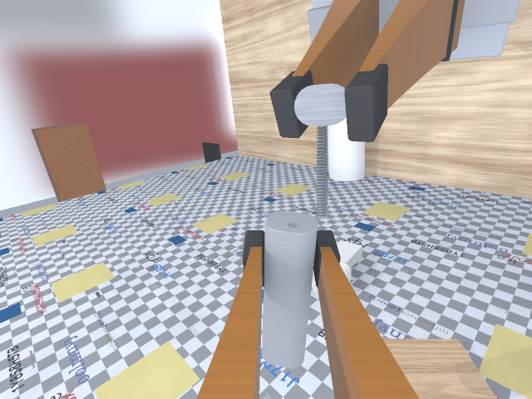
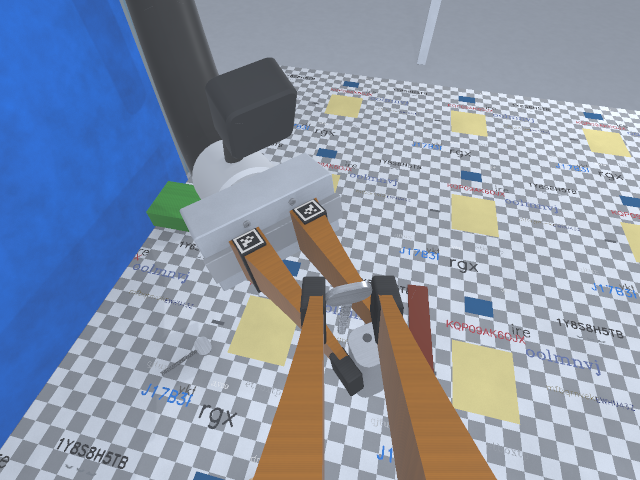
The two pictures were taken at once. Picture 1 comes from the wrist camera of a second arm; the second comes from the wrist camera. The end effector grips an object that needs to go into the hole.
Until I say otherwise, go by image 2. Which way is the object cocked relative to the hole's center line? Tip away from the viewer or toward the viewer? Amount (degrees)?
0°
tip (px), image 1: [322, 216]
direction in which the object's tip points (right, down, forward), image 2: [-0.02, 0.56, 0.83]
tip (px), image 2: [341, 330]
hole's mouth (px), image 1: [293, 225]
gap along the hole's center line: 7.2 mm
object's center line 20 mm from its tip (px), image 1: [322, 160]
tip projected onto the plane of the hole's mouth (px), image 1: [320, 234]
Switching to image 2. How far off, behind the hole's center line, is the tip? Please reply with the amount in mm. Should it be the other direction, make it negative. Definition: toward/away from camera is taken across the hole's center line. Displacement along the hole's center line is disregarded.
0.6
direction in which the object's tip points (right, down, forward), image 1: [0.06, 0.95, 0.30]
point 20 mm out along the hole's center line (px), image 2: [368, 321]
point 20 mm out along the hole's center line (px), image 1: [296, 175]
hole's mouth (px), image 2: [367, 337]
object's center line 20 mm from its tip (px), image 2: [344, 313]
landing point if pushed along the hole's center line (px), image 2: [341, 336]
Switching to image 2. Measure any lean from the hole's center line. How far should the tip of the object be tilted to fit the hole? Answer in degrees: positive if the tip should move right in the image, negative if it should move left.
+6°
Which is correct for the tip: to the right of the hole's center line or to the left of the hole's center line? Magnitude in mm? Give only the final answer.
11.7 mm left
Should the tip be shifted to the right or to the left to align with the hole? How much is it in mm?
11.7 mm right
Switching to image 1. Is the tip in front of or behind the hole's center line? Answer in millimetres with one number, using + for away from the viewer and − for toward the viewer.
-5.7
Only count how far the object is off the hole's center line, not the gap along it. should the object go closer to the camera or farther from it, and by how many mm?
farther from the camera, 5.7 mm
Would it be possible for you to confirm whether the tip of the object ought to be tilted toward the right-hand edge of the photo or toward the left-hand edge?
It ought to be tilted toward the left-hand edge.
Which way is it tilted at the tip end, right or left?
right
